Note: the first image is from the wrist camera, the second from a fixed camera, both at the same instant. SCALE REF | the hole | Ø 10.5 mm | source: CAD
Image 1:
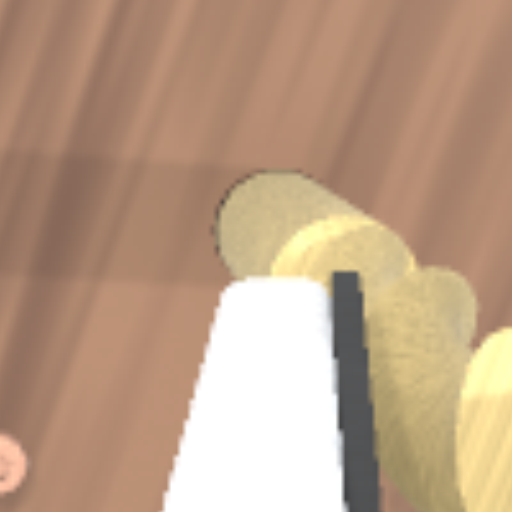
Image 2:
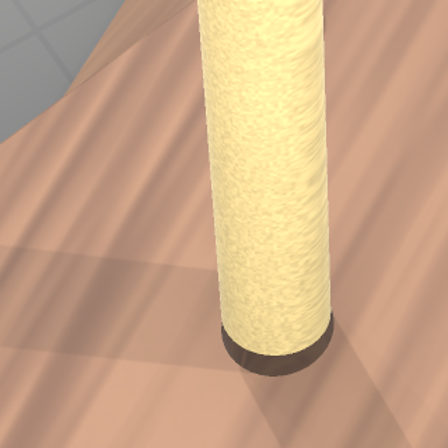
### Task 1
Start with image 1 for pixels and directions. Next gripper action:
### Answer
Swing the held drill bit's tail end 5° left and 11° away from the camera, pivoting on its leading end. Then slide it straight in.
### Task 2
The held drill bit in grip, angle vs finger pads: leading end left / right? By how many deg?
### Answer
Left, 6°
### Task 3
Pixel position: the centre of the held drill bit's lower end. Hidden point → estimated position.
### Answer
(277, 231)
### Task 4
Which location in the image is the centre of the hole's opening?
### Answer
(277, 230)
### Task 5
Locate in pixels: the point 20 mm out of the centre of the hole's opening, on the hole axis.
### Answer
(284, 303)
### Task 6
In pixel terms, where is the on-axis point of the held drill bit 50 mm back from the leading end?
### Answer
(353, 301)
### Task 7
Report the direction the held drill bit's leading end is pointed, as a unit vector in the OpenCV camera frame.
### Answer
[-0.08, -0.12, 0.99]
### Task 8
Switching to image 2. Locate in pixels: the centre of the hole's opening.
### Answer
(277, 326)
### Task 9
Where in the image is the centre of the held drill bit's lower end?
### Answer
(276, 319)
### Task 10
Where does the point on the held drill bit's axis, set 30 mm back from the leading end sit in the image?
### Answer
(264, 93)
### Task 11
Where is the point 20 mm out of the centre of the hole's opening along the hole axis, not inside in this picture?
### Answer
(248, 215)
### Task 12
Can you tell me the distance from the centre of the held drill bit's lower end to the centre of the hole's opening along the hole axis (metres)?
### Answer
0.0010 m
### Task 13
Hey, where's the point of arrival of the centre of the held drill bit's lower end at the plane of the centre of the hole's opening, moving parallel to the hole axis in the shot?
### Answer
(277, 324)
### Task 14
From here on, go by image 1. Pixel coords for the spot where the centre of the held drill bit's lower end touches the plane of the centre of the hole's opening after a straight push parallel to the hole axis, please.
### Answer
(277, 228)
